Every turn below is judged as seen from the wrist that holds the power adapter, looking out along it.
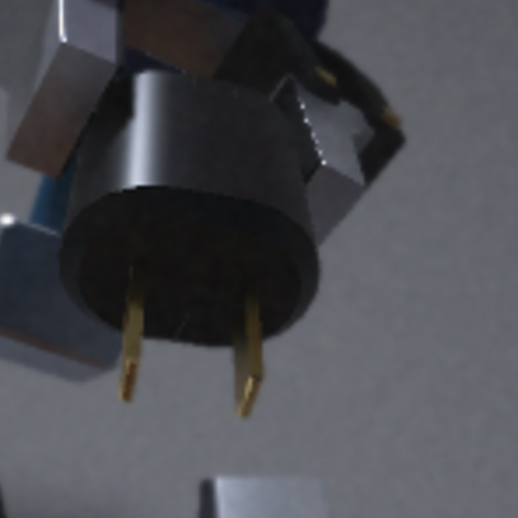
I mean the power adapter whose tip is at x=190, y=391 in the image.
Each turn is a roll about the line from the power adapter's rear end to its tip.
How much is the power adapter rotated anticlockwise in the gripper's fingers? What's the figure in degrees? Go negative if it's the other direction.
-19
